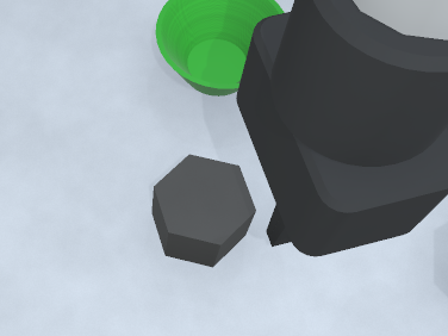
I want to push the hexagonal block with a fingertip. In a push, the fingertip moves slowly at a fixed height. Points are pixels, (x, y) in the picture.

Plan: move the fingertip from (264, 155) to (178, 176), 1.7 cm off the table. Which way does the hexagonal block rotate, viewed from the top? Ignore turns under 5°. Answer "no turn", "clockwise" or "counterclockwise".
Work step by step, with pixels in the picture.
In the picture, it goes mostly left.
The center of mass is at (201, 211).
The push's line passes above the center of mass.
Pushing left, above the center of mass, turns it counterclockwise.
Answer: counterclockwise
